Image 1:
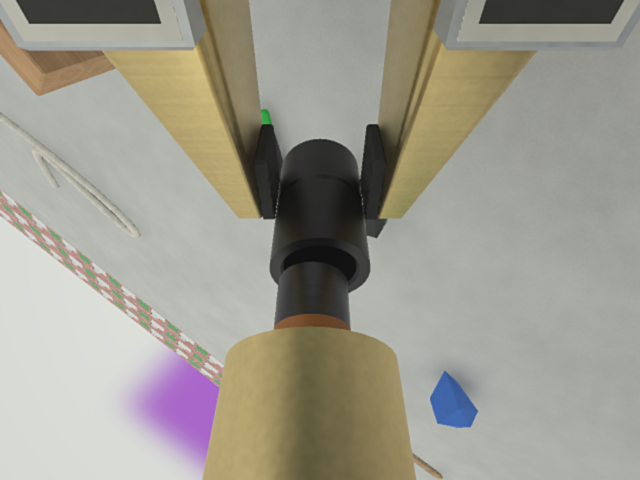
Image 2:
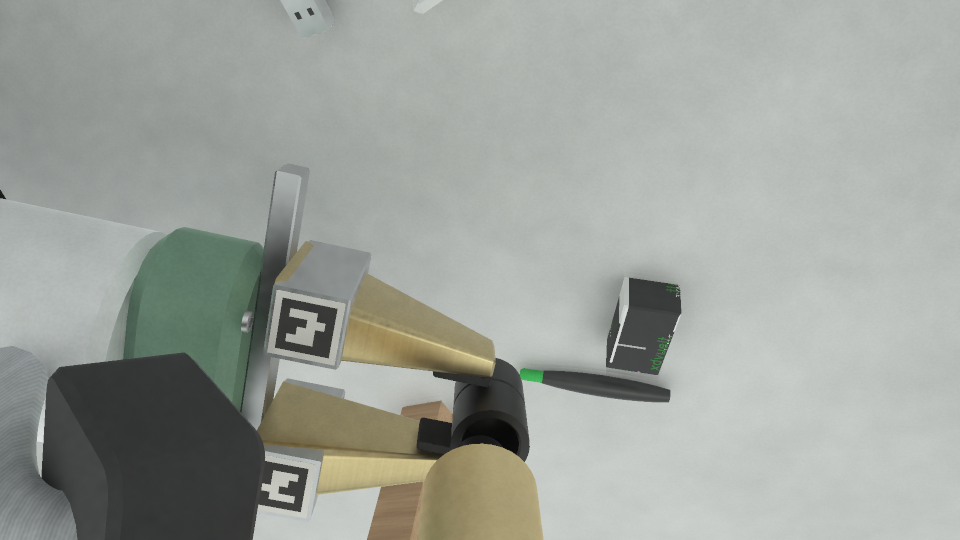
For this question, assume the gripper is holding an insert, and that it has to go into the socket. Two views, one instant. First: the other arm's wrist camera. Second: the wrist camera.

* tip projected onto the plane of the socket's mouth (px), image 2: (479, 448)
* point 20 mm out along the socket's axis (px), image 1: (319, 383)
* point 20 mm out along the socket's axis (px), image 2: (491, 496)
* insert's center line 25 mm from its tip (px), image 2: (479, 525)
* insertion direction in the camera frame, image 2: [0.00, -0.30, 0.95]
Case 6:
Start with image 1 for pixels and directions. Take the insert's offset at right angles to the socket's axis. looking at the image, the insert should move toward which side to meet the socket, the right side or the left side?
the right side
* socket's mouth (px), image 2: (490, 445)
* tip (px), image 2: (479, 456)
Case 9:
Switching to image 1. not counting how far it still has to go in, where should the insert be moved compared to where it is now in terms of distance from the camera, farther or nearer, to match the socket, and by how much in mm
farther, 2.2 mm
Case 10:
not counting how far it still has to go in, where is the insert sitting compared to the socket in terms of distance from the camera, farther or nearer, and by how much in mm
nearer, 2.2 mm
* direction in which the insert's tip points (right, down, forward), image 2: [0.00, -0.30, 0.95]
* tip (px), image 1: (313, 281)
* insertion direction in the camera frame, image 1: [0.00, -0.75, 0.67]
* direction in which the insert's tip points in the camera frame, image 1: [0.00, -0.75, 0.67]
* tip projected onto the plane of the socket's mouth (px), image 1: (313, 264)
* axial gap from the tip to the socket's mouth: 0.0038 m
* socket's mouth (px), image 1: (319, 271)
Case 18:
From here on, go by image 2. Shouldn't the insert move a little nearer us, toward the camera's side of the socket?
Yes
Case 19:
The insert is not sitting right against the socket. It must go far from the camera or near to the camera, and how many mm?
Near to the camera, by 0.6 mm.
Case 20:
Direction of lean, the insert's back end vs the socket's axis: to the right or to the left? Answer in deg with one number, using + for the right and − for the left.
0
